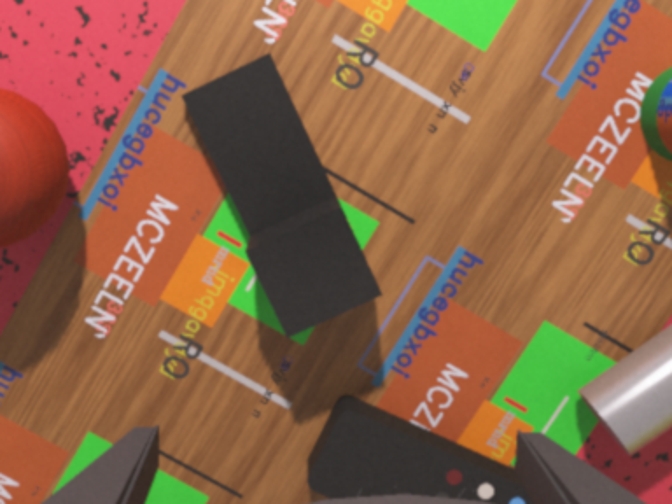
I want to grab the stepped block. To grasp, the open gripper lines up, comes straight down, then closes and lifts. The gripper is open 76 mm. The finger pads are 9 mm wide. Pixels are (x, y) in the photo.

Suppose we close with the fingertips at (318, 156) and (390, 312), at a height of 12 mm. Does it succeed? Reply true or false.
true
